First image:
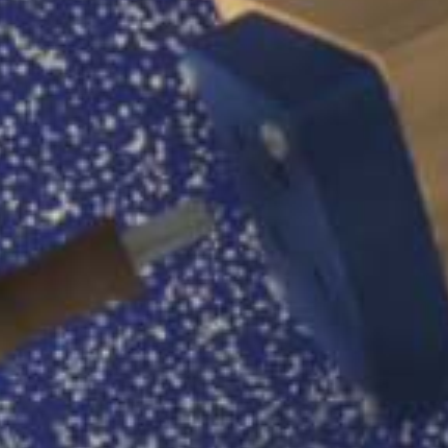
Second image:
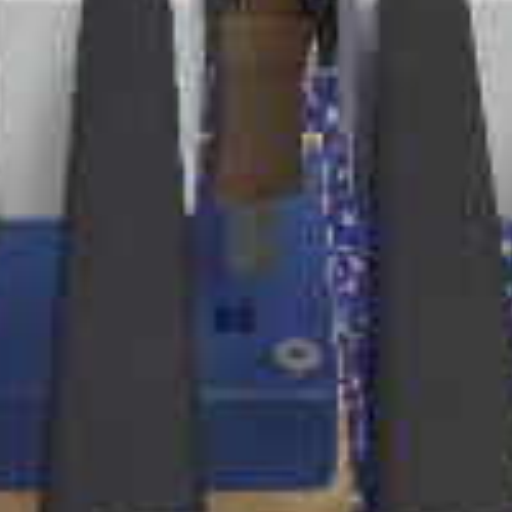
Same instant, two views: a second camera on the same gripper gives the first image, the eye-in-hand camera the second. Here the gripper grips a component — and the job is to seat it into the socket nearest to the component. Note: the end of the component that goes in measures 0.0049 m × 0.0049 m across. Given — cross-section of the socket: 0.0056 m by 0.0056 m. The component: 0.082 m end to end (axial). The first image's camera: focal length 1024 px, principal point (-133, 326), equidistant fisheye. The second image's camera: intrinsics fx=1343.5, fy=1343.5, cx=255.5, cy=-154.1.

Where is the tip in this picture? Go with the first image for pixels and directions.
(206, 212)
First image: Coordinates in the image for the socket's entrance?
(280, 171)
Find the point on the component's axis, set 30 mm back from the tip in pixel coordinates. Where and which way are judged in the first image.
(21, 301)
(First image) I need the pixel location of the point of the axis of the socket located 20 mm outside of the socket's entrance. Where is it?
(165, 228)
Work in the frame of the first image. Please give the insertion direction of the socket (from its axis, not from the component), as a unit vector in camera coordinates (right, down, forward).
[0.88, -0.43, -0.23]
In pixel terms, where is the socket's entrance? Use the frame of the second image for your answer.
(234, 317)
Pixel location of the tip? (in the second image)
(248, 263)
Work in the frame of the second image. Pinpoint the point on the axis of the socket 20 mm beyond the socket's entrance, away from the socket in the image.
(233, 195)
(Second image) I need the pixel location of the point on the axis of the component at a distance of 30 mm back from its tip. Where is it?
(259, 72)
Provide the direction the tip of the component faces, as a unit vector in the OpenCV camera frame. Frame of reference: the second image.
[-0.04, 0.89, 0.45]
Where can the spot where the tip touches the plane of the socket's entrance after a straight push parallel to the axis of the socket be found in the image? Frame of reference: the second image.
(248, 350)
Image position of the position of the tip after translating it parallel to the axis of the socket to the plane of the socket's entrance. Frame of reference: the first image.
(289, 171)
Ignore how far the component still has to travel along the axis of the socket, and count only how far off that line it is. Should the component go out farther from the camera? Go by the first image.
Yes
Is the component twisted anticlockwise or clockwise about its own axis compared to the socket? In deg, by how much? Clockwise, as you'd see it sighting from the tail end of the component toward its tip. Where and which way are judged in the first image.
Can't tell exactly from this view: somewhere between 3.0° clockwise and 40.0° anticlockwise. A closer look or another angle would help.
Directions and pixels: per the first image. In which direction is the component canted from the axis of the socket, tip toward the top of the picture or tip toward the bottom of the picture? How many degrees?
down, 0.3°
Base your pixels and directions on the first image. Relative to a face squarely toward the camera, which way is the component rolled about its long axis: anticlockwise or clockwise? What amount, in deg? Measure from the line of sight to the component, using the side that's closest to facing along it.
Can't tell exactly from this view: probably between 36.0° clockwise and 7.0° anticlockwise. I'd look again from closer, or from another side.
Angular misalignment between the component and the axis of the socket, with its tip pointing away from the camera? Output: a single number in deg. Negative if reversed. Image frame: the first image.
5.6
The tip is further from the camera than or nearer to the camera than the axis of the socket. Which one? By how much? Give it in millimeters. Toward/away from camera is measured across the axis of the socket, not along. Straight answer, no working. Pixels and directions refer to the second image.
nearer, 6 mm
